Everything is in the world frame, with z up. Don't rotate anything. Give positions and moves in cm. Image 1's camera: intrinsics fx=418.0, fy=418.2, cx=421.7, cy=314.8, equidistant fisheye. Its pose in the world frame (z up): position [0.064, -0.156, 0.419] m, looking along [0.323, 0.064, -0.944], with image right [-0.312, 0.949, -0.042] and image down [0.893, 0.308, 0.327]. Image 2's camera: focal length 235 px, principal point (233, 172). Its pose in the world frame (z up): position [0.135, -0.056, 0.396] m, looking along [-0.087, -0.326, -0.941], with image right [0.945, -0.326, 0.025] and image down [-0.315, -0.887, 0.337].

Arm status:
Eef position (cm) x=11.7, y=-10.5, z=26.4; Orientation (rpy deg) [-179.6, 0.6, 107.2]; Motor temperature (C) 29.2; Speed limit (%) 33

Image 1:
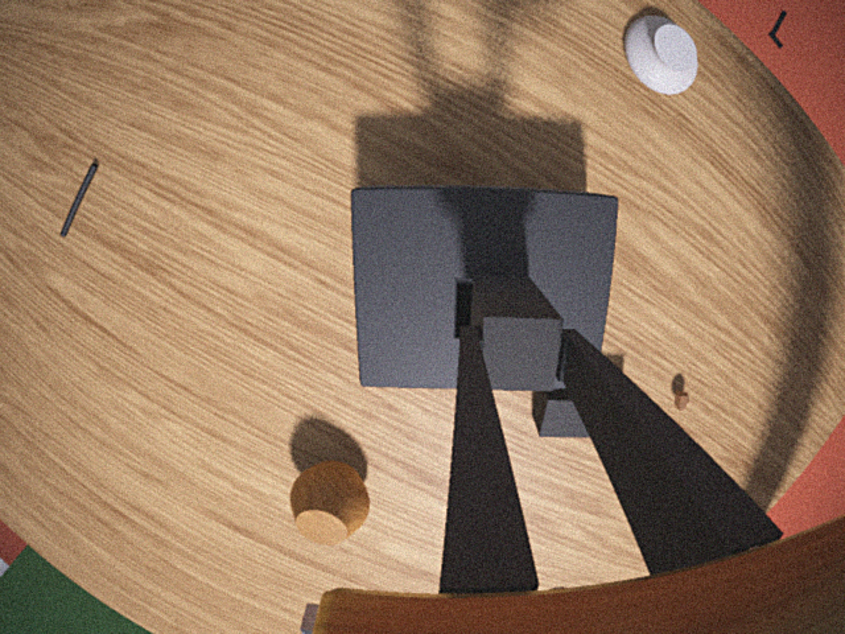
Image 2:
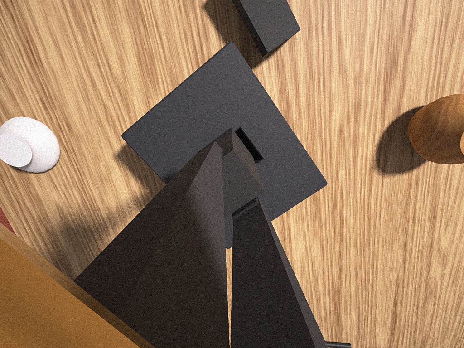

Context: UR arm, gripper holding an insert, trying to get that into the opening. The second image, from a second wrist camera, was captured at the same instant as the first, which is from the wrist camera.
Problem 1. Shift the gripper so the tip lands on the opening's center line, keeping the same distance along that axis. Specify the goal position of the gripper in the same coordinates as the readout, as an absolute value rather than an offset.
x=12.3, y=-11.0, z=26.4
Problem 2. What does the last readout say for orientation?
[-179.6, 0.6, 107.2]
